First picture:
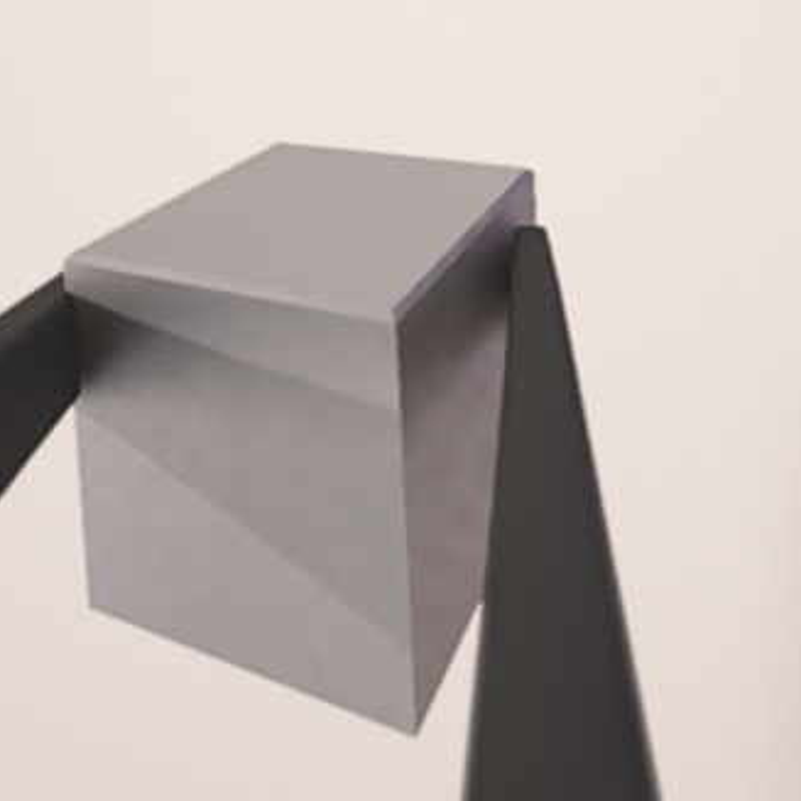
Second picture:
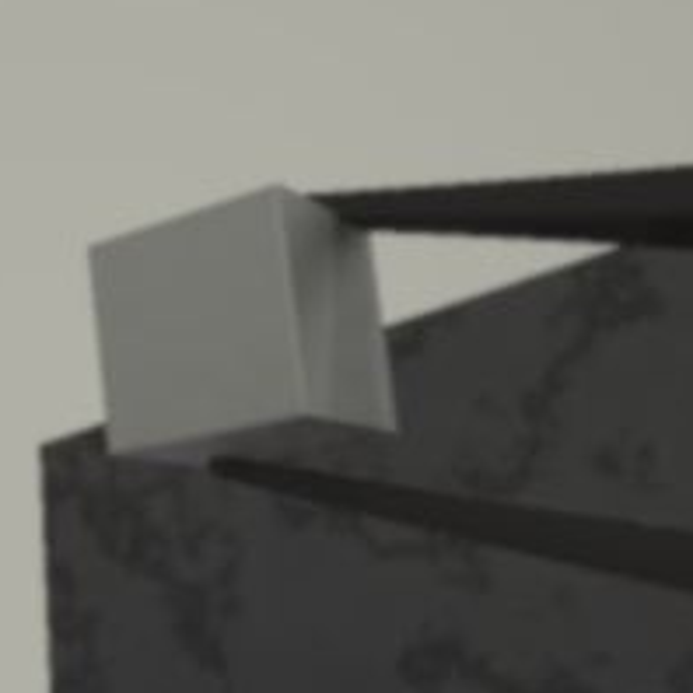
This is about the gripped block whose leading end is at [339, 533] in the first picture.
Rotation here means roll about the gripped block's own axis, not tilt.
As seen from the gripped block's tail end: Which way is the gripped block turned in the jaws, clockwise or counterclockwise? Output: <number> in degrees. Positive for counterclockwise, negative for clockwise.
-18

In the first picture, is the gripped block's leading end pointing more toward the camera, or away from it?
away

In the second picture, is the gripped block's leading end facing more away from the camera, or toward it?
toward
